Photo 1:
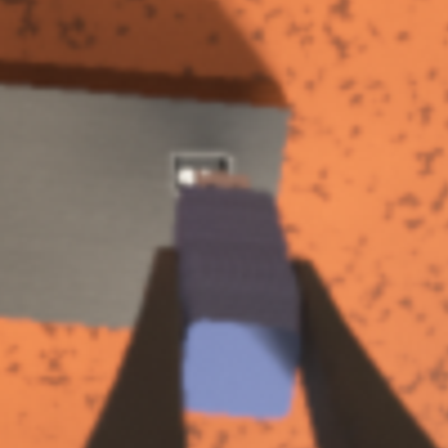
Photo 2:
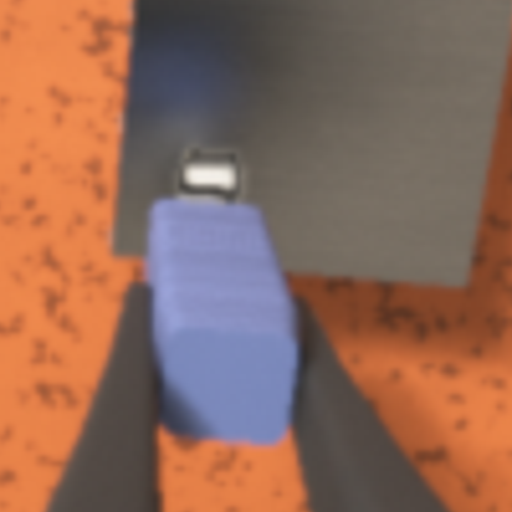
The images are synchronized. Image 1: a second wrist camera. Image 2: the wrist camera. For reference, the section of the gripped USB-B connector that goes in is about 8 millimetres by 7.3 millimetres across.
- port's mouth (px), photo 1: (200, 179)
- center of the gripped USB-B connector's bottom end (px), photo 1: (218, 195)
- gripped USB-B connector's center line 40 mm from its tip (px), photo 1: (234, 328)
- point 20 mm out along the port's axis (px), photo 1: (204, 230)
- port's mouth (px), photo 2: (210, 178)
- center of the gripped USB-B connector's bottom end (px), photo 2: (198, 221)
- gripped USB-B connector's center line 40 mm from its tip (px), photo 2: (220, 346)
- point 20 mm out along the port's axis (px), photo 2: (220, 223)
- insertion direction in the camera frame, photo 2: [0.06, -0.30, 0.95]
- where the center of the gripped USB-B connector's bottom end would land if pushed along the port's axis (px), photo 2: (193, 193)
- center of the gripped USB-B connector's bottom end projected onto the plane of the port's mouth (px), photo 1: (214, 165)

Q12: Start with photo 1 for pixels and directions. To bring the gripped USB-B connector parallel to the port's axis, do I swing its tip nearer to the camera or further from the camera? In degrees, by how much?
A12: 0°

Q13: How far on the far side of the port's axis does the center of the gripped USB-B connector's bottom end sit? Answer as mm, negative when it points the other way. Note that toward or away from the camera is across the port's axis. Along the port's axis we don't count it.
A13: -2.0

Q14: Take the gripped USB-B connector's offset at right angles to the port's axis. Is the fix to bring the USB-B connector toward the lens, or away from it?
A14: Away from the lens, 2.0 mm.

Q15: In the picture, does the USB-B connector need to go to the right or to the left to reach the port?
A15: It needs to go to the left.

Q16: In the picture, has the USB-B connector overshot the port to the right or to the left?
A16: It has overshot to the right.

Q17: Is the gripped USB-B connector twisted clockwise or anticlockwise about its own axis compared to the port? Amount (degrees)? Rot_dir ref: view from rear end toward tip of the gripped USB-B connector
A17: 0°
